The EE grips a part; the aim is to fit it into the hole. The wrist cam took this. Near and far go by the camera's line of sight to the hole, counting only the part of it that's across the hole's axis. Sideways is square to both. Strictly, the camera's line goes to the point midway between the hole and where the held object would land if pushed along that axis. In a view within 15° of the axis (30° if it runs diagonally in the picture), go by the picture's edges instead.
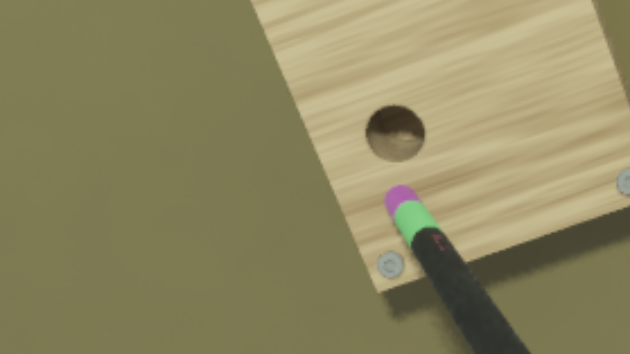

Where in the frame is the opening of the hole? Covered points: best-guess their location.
(395, 134)
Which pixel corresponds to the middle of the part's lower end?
(399, 199)
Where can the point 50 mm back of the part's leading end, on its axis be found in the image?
(447, 271)
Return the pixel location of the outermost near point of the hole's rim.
(408, 109)
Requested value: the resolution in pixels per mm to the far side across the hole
4.4
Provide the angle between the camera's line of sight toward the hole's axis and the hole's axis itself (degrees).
16°
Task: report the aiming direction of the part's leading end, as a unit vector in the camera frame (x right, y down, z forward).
[-0.34, -0.23, 0.91]
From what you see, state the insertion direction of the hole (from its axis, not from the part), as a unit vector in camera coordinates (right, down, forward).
[-0.04, -0.26, 0.97]
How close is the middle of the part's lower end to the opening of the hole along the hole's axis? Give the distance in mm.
2.7 mm
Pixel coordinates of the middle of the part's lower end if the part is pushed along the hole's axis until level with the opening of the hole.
(401, 195)
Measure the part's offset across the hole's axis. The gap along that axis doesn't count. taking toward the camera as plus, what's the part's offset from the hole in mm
-11.9 mm
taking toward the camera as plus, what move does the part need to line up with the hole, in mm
+11.9 mm
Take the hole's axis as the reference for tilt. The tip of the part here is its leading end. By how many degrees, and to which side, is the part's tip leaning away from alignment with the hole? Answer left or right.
15 degrees, left
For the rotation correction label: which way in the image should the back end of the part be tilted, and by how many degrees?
Left, 15°
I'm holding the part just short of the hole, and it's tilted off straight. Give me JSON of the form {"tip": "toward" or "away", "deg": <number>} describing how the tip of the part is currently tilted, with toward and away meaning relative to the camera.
{"tip": "away", "deg": 9}
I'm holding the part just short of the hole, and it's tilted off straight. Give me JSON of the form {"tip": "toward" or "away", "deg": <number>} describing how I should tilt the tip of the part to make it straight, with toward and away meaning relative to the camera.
{"tip": "toward", "deg": 9}
